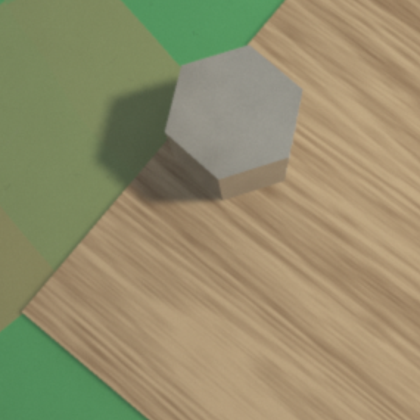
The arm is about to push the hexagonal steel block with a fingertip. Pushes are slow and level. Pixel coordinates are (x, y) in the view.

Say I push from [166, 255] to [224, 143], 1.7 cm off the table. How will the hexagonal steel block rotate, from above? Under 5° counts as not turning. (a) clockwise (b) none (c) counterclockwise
b
